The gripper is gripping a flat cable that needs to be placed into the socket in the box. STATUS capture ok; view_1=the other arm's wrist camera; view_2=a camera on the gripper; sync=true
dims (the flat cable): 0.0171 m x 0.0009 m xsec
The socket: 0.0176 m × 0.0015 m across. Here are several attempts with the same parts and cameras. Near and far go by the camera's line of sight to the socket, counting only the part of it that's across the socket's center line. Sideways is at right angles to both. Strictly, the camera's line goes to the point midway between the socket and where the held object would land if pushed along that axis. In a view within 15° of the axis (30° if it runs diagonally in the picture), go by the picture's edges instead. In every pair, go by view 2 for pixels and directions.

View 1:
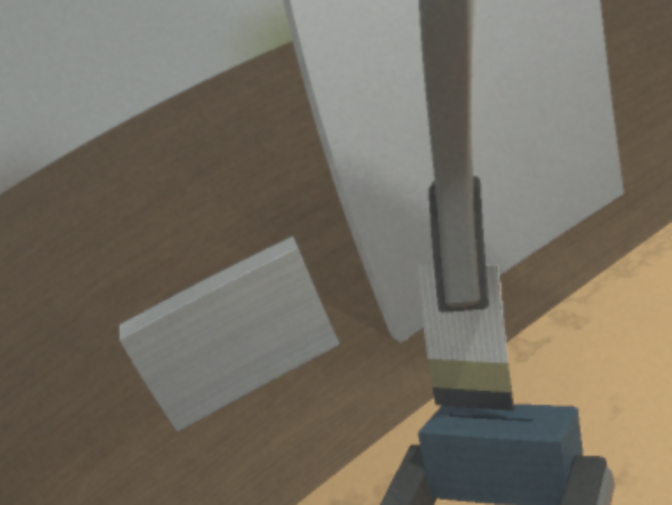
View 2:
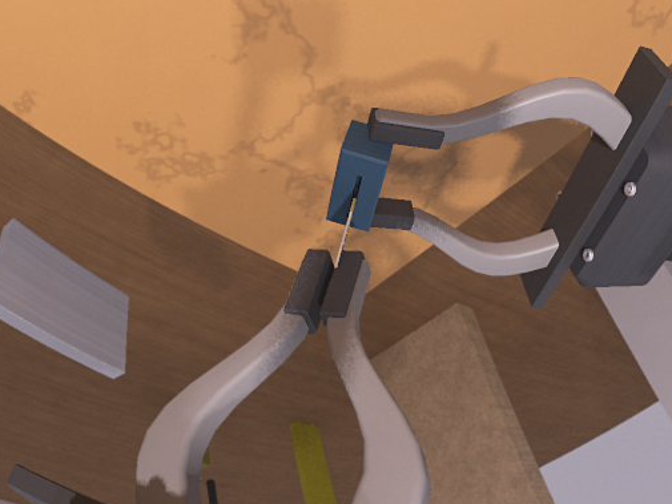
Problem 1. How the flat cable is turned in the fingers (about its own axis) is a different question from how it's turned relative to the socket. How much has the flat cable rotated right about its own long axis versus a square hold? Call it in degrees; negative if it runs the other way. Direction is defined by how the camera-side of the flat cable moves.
+23.3
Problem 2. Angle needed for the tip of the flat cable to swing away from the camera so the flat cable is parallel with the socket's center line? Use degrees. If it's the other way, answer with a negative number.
-0.4
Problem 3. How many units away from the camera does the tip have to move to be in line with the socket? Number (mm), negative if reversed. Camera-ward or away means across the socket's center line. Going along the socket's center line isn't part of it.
-3
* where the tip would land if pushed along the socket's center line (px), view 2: (353, 205)
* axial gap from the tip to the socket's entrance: 2 mm

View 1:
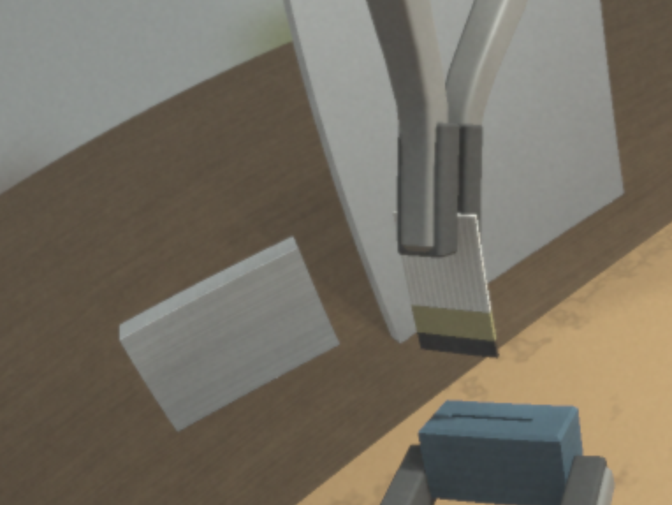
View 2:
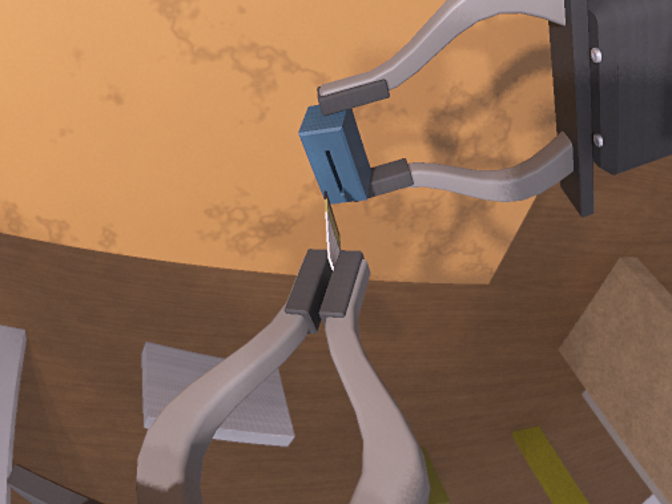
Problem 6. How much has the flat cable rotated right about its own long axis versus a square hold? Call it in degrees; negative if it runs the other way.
-0.5
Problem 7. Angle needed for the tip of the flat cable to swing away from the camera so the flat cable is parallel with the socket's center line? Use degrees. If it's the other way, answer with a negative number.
-7.5
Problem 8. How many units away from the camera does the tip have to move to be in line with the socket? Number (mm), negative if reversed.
-4
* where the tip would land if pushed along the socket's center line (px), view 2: (338, 184)
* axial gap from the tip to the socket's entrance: 13 mm

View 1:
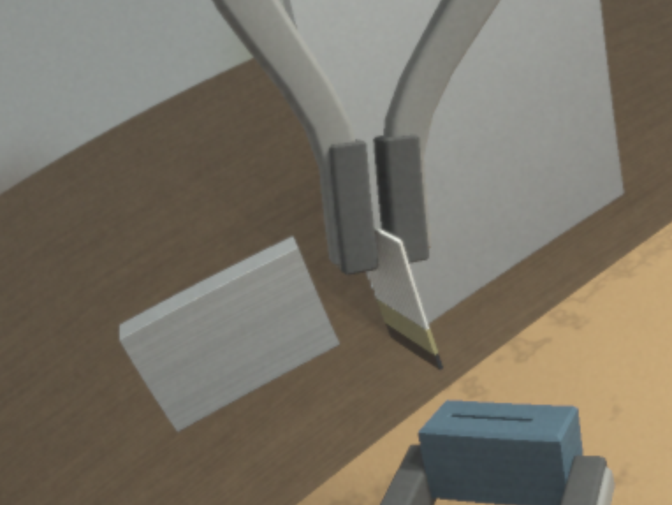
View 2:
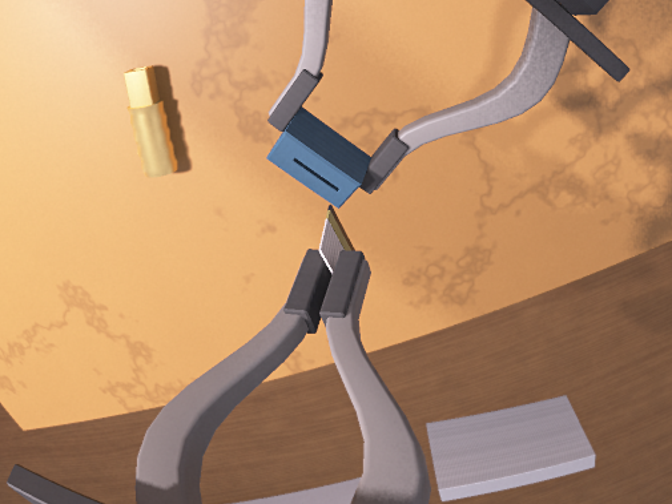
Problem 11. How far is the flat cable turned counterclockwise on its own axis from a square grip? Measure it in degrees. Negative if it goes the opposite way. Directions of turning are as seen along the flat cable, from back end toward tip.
+17.6
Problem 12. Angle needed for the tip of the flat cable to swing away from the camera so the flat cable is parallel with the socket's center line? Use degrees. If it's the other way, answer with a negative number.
-20.1
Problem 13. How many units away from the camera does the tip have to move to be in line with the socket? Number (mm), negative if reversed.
-4
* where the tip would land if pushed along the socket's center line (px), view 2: (351, 201)
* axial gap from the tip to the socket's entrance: 13 mm

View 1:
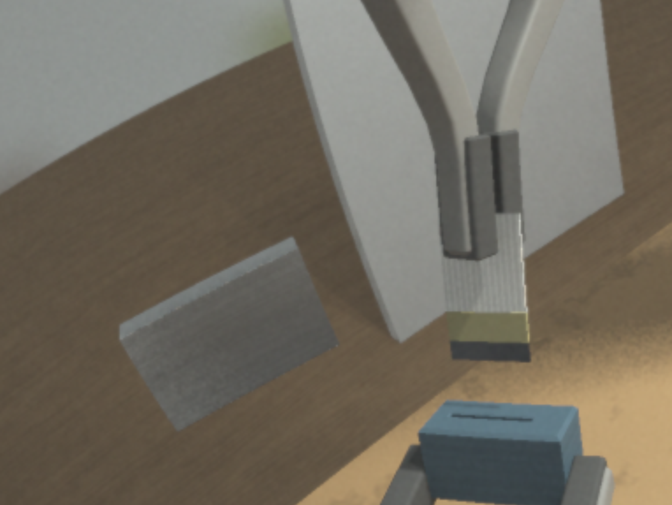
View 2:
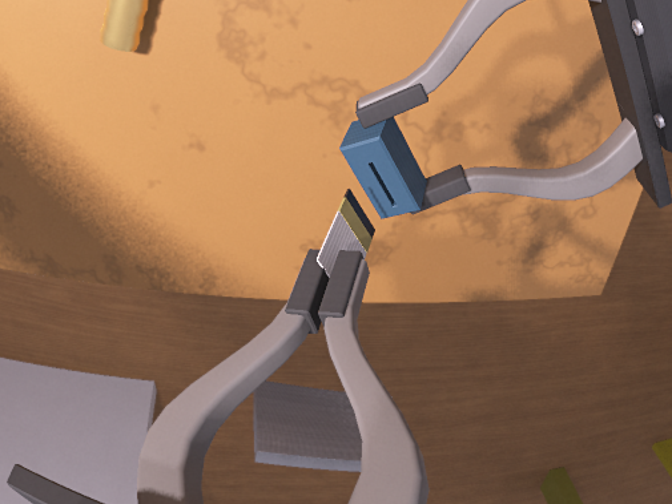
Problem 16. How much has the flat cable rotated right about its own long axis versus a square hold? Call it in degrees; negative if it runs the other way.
-16.5
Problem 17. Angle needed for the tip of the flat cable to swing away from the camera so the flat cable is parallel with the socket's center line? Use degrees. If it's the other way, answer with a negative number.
+2.1
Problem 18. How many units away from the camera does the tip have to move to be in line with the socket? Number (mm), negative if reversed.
-3
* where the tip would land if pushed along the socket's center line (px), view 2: (368, 189)
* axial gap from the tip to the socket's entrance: 10 mm
